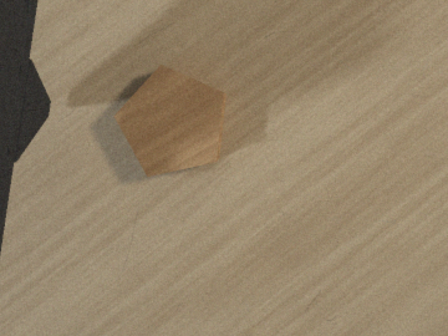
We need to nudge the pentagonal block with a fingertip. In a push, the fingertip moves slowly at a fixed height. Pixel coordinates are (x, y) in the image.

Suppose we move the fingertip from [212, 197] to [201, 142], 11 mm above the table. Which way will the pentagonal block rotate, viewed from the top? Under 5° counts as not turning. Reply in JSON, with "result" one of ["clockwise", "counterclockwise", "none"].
{"result": "counterclockwise"}
